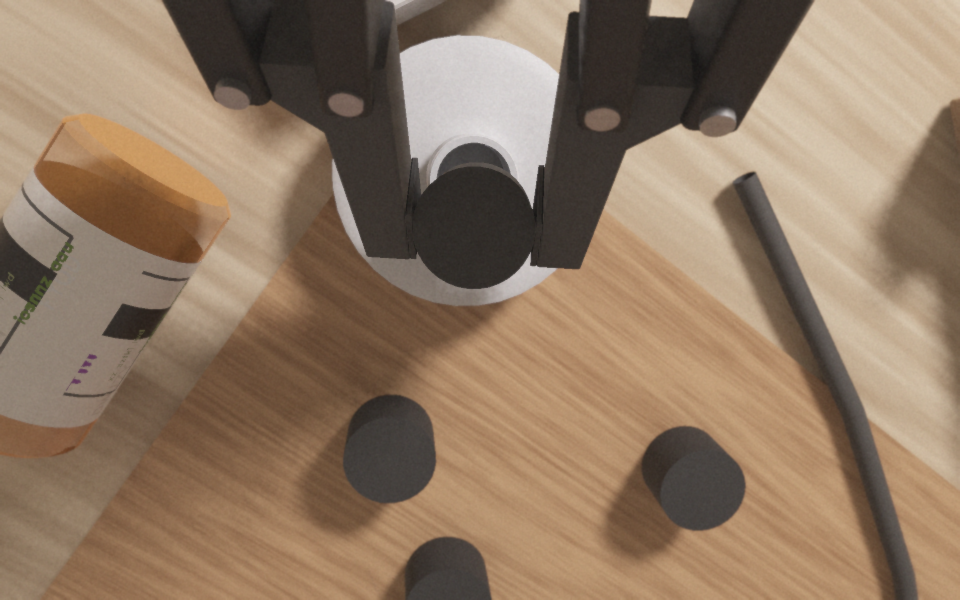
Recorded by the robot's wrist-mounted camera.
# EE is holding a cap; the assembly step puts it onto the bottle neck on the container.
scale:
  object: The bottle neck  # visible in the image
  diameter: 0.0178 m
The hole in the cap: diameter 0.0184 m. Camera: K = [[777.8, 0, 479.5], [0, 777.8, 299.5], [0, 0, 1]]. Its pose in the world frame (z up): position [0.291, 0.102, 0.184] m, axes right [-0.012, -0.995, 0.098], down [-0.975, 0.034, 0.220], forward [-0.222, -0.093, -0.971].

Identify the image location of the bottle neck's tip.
(474, 180)

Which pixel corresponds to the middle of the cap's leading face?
(476, 218)

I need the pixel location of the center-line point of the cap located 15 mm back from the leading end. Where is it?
(473, 228)

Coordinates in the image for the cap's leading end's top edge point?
(476, 162)

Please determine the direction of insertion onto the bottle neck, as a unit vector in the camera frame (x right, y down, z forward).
[-0.10, -0.22, 0.97]

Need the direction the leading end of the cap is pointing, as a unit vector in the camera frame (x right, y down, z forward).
[0.03, -0.22, 0.98]

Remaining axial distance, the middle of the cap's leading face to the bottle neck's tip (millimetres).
Unclear when looking along the axis: about 0 to 7 mm. A side view would help.

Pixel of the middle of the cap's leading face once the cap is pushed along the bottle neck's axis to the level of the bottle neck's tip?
(475, 216)

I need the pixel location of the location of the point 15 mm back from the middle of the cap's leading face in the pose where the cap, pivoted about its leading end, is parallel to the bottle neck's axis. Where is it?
(484, 228)

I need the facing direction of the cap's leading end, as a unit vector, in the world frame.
[0.00, -0.12, -0.99]

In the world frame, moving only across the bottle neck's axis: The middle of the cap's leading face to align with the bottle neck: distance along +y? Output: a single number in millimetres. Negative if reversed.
0

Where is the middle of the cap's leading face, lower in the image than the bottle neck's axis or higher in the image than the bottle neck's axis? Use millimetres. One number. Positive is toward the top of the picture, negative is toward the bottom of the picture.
-7

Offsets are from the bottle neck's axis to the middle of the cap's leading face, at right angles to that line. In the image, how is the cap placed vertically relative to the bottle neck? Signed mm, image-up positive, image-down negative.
-7 mm

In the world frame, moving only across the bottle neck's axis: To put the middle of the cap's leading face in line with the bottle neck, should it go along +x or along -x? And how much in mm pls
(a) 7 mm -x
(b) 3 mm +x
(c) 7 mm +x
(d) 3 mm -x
c

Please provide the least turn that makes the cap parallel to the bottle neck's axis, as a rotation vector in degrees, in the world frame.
[7, 0, 0]

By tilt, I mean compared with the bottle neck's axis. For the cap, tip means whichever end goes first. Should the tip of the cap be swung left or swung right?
It should be swung left.

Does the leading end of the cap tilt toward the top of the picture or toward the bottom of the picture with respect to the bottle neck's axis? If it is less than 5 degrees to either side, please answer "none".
none
